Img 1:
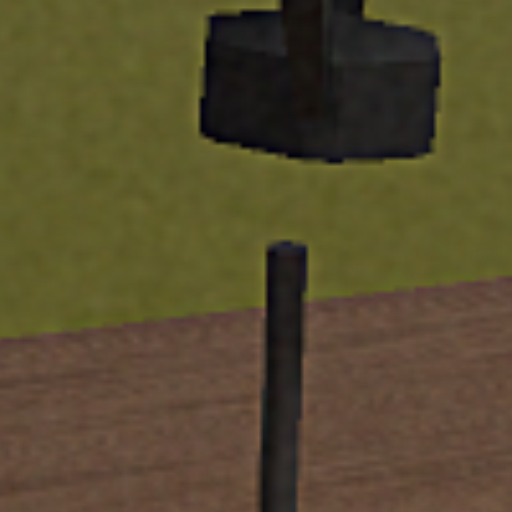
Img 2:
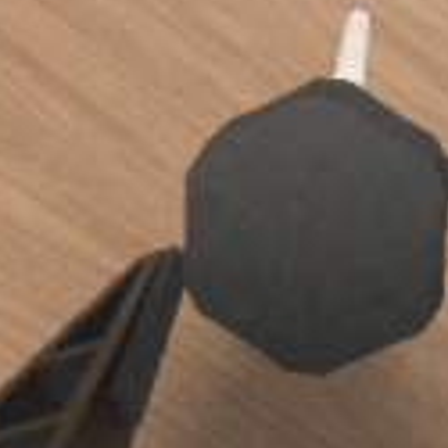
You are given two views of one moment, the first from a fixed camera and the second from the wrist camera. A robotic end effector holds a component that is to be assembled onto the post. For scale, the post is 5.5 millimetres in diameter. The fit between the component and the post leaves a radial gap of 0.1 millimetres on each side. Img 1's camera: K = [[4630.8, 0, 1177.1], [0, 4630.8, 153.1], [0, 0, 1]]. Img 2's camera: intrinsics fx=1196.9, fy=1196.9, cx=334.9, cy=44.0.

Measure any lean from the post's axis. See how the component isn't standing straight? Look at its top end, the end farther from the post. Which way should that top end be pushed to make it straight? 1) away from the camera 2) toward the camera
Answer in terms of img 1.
2
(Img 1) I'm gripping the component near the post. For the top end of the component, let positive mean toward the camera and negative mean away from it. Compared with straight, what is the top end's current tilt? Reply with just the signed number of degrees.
-3.0
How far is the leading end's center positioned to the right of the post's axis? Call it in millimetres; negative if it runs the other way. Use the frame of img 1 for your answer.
+3.2
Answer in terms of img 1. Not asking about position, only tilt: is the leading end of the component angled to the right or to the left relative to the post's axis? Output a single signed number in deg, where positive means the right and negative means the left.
-2.8
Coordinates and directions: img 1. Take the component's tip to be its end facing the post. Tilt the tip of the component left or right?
Right
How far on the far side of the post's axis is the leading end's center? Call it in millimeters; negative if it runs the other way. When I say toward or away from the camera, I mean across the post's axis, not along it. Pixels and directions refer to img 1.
-1.9
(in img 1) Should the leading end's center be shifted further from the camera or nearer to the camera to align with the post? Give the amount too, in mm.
1.9 mm further
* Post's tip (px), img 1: [287, 247]
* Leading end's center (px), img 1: [315, 133]
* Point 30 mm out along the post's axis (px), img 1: [295, 42]
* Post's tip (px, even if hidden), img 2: [331, 194]
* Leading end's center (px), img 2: [327, 206]
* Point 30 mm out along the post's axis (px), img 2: [319, 267]
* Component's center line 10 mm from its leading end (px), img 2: [317, 229]
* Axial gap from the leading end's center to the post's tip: 17.5 mm
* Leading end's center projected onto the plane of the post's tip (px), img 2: [333, 169]
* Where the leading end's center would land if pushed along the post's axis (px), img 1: [310, 252]
